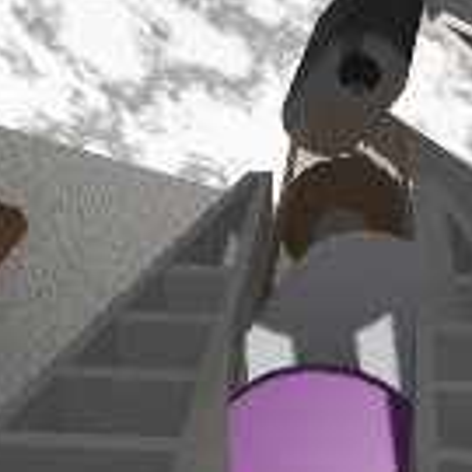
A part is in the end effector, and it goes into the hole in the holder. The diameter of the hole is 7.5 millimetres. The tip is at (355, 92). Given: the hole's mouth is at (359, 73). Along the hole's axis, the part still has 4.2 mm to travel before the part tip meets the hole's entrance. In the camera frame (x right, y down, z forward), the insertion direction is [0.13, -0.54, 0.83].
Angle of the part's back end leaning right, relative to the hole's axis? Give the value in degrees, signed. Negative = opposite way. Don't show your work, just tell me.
4
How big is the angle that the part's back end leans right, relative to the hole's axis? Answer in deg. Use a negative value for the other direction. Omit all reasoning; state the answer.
4
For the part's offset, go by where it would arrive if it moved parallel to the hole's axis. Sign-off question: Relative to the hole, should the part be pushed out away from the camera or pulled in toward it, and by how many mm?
In toward the camera, 1.4 mm
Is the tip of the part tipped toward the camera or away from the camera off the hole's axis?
Away
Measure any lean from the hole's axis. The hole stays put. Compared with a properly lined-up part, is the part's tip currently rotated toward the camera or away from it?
The tip is rotated 3° away from the camera.
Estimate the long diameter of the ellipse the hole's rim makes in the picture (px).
44
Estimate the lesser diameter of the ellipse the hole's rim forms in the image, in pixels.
40
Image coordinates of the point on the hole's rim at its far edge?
(353, 92)
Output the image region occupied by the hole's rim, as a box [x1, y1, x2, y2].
[337, 53, 381, 93]
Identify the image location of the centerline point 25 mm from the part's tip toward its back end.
(349, 159)
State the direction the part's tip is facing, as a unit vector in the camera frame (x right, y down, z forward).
[0.03, -0.51, 0.86]
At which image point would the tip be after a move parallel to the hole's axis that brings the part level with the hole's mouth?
(358, 81)
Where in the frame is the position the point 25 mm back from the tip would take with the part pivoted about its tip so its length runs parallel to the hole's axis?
(334, 164)
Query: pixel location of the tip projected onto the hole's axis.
(356, 84)
